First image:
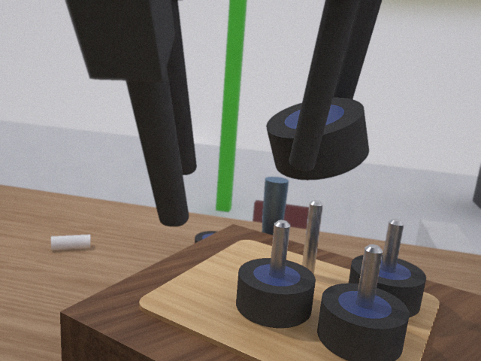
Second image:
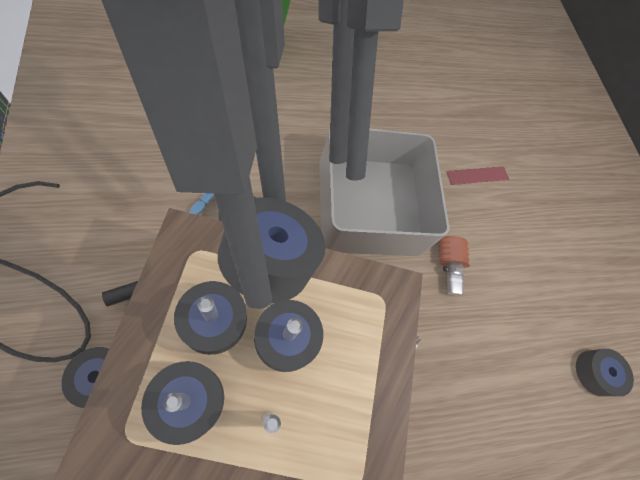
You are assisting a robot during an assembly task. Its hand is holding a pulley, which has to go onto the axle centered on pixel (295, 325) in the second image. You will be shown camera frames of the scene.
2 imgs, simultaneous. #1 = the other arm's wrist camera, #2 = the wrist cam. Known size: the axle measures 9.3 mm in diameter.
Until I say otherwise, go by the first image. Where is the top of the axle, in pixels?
(282, 221)

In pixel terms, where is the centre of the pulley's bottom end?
(321, 157)

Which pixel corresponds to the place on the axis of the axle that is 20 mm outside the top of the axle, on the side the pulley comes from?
(286, 188)

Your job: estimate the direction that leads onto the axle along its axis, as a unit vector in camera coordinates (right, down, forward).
[-0.08, 0.96, 0.26]

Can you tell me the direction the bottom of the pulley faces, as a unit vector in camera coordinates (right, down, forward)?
[0.24, 0.86, 0.46]

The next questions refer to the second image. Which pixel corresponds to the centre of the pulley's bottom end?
(264, 262)

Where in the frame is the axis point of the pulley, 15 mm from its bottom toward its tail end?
(273, 243)

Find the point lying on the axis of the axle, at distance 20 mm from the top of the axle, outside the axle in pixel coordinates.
(299, 318)

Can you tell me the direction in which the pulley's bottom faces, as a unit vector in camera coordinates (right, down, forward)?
[-0.38, 0.62, 0.69]

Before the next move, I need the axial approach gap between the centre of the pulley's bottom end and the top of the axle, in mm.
45.6

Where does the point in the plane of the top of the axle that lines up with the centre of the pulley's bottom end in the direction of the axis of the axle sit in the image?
(262, 286)

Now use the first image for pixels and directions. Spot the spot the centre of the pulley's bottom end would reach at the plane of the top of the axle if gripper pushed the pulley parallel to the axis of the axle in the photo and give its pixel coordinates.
(310, 242)

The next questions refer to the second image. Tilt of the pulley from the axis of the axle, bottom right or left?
left

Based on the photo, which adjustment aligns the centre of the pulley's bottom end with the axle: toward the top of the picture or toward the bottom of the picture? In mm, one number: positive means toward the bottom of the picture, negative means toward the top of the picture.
+22.2

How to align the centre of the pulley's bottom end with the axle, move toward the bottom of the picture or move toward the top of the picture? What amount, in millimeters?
22.2 mm down

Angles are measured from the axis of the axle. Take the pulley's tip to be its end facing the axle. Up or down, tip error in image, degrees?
Down 18°

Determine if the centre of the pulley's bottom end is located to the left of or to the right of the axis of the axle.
left

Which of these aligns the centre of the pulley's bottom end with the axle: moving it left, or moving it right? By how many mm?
20.7 mm right
